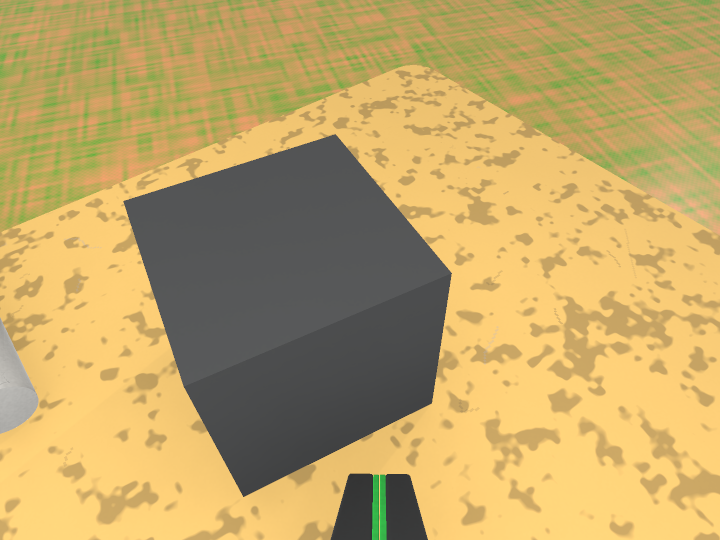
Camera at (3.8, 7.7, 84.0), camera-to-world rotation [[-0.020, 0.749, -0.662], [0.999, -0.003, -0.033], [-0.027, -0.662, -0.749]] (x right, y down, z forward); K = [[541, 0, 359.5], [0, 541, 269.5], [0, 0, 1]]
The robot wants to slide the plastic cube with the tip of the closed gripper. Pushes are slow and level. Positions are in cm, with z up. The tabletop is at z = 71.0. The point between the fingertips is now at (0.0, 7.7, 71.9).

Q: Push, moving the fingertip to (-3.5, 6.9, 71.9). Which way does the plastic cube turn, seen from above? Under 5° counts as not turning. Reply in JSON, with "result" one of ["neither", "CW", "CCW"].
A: {"result": "CCW"}

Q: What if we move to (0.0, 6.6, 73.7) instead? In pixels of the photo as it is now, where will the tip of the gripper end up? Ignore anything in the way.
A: (322, 480)

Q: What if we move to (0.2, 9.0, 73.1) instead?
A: (448, 502)
